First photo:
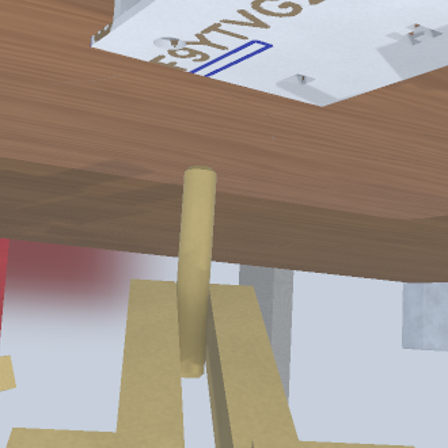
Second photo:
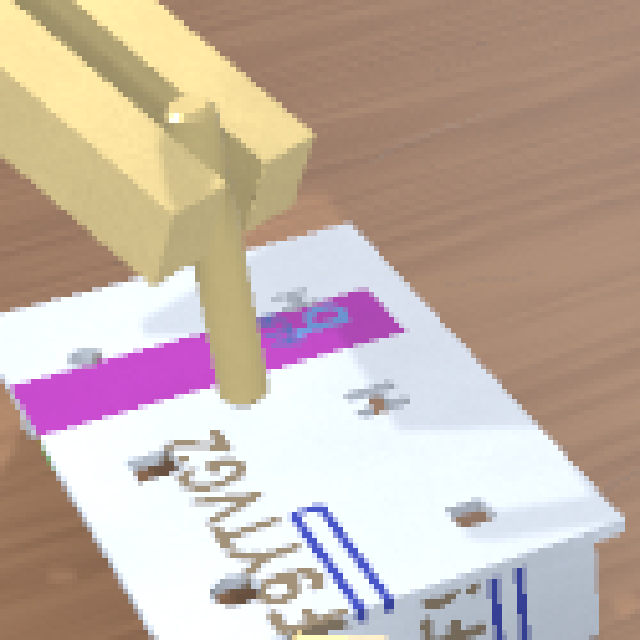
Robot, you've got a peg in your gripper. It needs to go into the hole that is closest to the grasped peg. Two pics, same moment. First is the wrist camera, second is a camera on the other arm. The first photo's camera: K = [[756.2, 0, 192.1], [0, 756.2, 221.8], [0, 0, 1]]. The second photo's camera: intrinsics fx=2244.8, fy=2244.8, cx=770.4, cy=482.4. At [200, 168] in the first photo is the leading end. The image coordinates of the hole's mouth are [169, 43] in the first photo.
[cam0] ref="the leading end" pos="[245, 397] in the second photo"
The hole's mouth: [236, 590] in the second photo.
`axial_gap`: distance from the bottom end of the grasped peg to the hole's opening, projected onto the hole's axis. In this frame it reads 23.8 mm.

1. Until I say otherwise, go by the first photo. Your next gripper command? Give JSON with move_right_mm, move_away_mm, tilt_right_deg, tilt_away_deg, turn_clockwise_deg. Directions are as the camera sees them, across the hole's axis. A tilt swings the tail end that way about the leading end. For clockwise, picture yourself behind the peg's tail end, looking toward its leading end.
{"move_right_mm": -7.3, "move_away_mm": 0.5, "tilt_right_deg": 1, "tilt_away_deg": 1, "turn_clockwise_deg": 0}
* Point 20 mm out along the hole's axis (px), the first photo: [163, 146]
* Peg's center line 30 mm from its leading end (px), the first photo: [189, 332]
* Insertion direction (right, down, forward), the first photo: [0.06, -0.99, 0.14]
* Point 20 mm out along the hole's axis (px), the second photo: [212, 454]
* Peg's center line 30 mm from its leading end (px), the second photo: [201, 169]
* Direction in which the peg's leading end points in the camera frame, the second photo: [0.03, 0.82, 0.57]
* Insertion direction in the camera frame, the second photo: [0.00, 0.82, 0.57]
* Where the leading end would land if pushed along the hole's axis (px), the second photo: [271, 558]
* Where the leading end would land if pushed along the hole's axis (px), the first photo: [208, 45]
